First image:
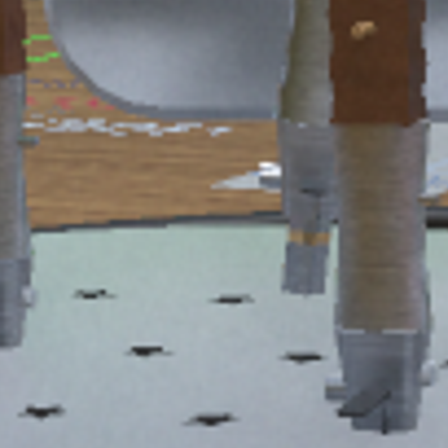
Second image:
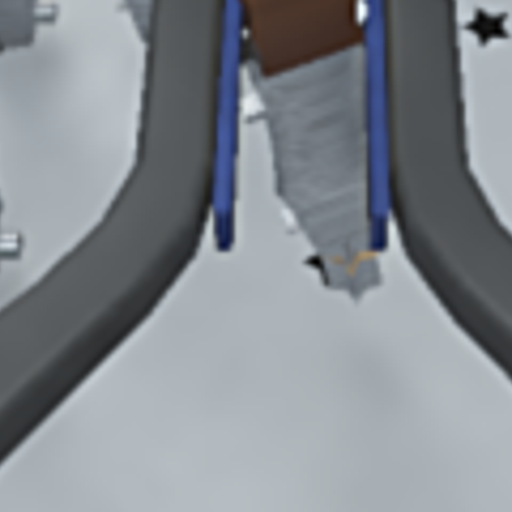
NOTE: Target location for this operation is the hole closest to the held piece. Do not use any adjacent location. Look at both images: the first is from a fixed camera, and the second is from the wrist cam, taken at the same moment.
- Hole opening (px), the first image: (302, 357)
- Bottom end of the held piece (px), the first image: (300, 292)
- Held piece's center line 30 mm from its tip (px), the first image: (327, 46)
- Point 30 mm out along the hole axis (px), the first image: (296, 108)
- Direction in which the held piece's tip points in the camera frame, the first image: [-0.12, 0.99, 0.10]
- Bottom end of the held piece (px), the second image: (356, 279)
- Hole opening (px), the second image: (334, 260)
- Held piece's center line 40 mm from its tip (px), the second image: (306, 50)
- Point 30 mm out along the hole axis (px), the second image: (333, 85)
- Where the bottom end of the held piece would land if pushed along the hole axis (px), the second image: (355, 314)
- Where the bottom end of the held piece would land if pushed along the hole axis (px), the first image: (301, 345)

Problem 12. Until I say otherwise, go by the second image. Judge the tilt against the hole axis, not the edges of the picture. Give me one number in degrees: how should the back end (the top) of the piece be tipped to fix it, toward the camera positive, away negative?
-4°

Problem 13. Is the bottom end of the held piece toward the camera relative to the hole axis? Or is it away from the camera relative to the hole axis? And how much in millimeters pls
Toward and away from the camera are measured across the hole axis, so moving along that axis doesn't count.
Toward, 6.2 mm

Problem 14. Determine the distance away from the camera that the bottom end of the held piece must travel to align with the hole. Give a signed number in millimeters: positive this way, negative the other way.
6.2

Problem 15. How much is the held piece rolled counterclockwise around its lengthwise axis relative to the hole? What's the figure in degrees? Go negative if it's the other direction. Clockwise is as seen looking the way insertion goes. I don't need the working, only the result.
18

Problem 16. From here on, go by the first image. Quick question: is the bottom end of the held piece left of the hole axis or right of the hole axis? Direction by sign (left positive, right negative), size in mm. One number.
0.0

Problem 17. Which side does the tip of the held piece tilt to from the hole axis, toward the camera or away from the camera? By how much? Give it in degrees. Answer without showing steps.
Toward, 2 degrees

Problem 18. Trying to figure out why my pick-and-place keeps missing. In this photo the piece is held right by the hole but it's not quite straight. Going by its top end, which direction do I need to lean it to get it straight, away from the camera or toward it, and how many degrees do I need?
Toward the camera, 2°
